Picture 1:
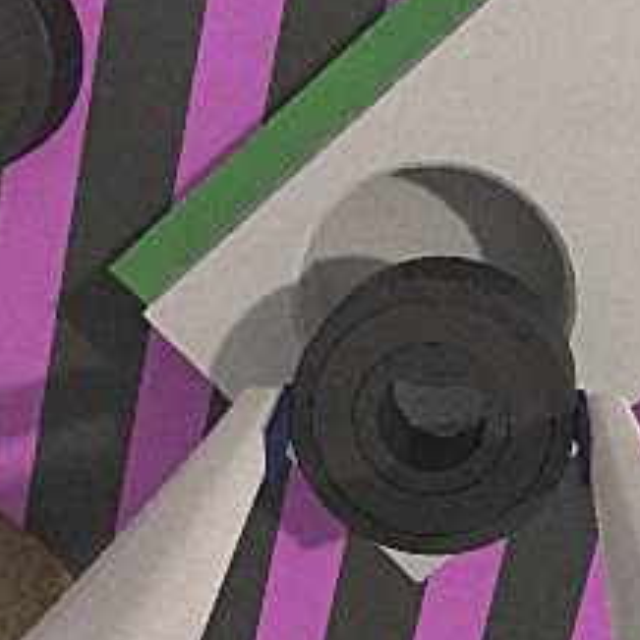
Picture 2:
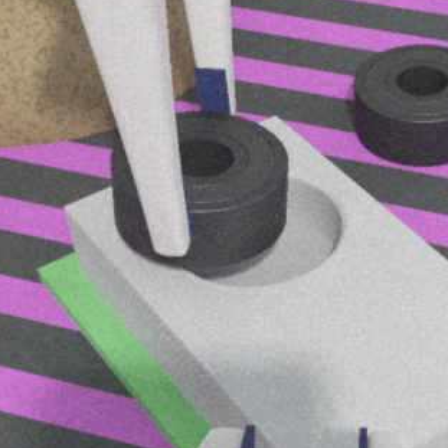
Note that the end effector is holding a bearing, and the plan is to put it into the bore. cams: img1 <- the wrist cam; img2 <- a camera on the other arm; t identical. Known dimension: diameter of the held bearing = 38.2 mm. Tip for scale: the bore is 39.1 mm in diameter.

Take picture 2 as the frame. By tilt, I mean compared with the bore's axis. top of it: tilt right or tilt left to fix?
left
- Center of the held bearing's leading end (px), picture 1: [443, 386]
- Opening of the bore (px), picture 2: [255, 224]
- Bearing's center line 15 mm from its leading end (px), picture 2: [200, 158]
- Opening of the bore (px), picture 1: [433, 300]
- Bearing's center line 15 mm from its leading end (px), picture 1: [431, 419]
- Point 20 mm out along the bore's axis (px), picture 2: [247, 153]
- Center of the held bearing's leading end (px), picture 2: [201, 213]

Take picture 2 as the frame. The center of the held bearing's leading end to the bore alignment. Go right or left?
Right

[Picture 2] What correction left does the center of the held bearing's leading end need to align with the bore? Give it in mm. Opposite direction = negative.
-12

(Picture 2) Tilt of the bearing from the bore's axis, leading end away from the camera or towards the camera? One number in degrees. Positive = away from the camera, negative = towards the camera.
-2

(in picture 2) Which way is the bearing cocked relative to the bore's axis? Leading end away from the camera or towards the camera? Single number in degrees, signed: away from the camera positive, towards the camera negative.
-2
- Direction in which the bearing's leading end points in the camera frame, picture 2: [-0.09, 0.77, 0.63]
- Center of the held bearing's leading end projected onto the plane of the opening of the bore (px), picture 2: [203, 226]
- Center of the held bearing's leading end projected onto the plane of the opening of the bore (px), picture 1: [445, 377]
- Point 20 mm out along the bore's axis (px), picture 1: [425, 348]

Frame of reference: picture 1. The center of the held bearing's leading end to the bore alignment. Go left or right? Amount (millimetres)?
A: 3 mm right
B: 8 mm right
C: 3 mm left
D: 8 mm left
C
